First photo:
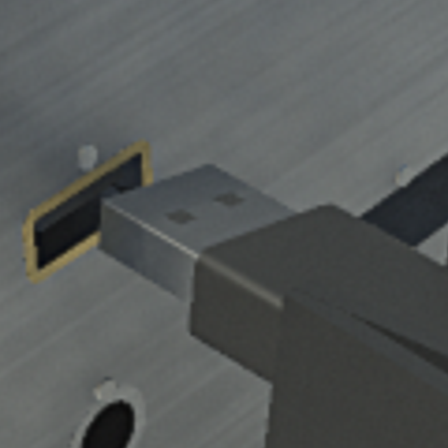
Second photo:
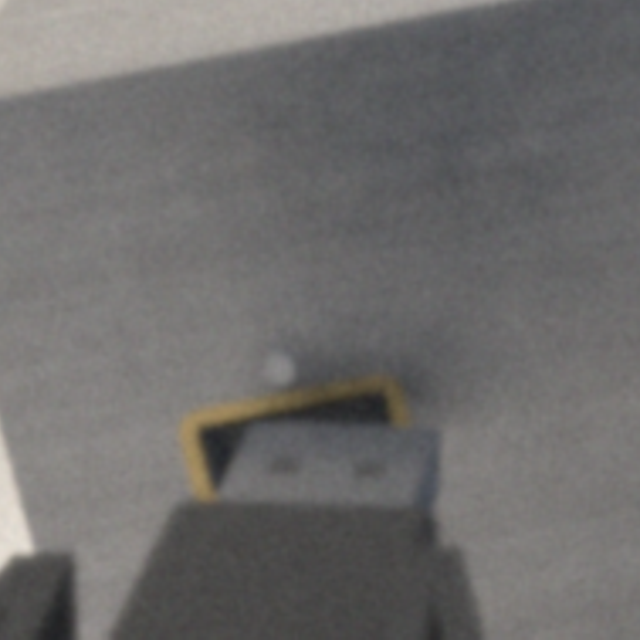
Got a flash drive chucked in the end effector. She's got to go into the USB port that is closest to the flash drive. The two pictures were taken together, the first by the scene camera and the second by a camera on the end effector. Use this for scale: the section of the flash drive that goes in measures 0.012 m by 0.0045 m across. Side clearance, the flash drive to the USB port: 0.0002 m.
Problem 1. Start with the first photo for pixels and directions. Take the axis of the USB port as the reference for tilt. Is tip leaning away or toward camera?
away

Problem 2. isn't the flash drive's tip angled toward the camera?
no

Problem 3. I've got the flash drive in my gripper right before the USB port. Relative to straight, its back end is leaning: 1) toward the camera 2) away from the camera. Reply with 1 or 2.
1

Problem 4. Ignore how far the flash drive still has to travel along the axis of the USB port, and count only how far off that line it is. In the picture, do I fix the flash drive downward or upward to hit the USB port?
Fix it downward in the picture.

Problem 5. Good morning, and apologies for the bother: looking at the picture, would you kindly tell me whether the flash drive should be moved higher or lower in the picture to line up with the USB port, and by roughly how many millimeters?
Lower, by 2.8 mm

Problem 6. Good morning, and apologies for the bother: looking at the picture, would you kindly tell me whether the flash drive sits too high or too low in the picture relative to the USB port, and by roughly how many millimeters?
Too high, by 2.8 mm

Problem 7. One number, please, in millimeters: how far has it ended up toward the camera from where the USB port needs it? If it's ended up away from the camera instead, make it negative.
-2.3 mm

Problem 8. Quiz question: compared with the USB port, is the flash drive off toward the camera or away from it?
Away from it

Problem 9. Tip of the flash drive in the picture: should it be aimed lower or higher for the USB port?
lower

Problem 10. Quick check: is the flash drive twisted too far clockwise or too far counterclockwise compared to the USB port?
clockwise
